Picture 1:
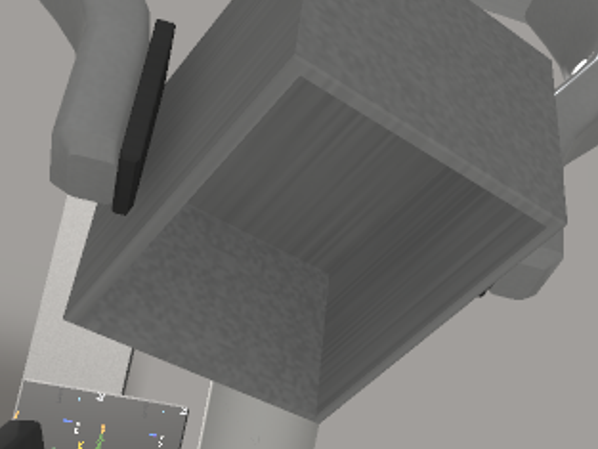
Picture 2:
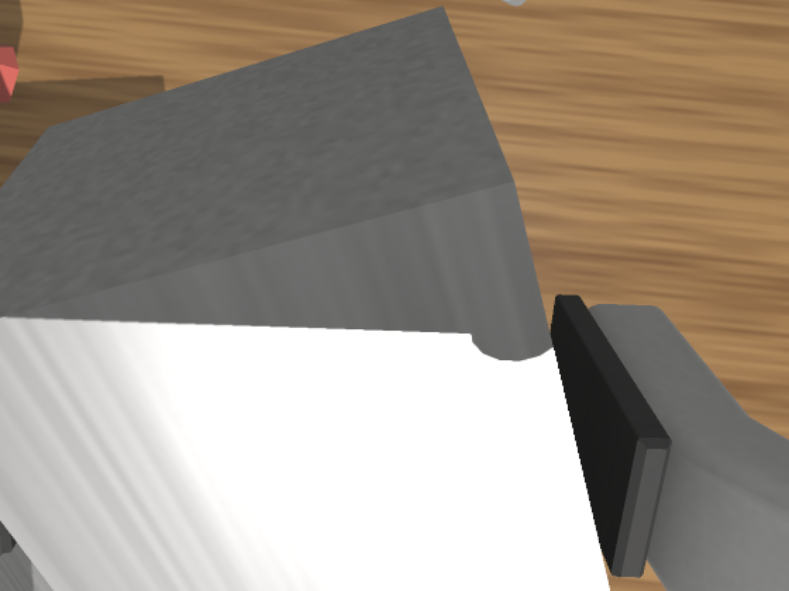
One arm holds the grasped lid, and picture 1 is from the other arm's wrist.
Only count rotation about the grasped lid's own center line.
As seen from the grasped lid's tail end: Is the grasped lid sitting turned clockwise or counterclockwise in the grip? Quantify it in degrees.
Counterclockwise, 20°
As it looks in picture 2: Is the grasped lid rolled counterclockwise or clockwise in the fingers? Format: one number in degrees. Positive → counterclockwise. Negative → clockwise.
20
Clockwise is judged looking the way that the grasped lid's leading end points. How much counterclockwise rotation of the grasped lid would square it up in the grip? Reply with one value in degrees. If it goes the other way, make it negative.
-20
